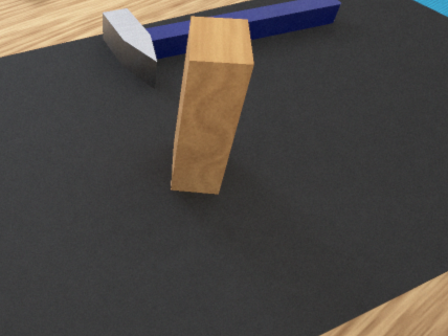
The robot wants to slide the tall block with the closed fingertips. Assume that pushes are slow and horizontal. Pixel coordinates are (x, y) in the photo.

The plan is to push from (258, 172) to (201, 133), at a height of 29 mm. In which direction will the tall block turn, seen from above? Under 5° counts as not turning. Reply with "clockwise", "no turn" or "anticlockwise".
clockwise
